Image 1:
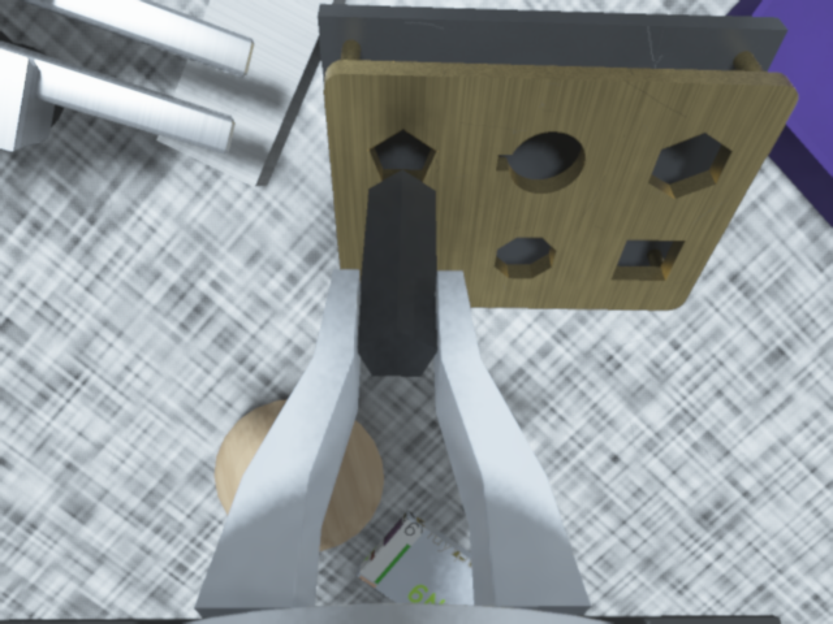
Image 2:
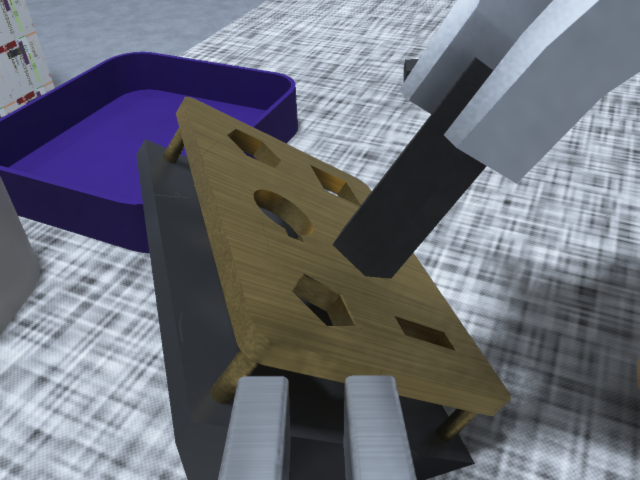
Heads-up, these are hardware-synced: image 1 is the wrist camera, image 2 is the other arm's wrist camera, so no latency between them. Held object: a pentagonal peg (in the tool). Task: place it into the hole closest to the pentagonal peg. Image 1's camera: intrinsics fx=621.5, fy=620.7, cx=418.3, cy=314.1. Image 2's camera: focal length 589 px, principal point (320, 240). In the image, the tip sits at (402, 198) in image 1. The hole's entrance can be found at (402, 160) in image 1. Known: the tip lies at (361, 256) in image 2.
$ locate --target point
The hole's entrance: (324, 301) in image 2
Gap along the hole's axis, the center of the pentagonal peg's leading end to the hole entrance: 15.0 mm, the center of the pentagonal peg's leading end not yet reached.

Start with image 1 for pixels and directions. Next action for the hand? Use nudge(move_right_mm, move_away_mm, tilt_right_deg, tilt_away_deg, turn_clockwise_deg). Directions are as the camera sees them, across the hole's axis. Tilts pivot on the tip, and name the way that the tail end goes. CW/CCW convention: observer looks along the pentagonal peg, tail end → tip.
nudge(0.0, -0.2, 1, 0, 0)
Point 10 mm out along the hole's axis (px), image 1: (402, 184)
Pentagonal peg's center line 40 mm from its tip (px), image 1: (397, 322)
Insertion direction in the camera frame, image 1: [-0.01, -0.77, 0.63]
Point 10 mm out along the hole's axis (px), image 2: (348, 271)
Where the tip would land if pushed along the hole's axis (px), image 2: (325, 301)
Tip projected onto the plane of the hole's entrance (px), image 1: (402, 161)
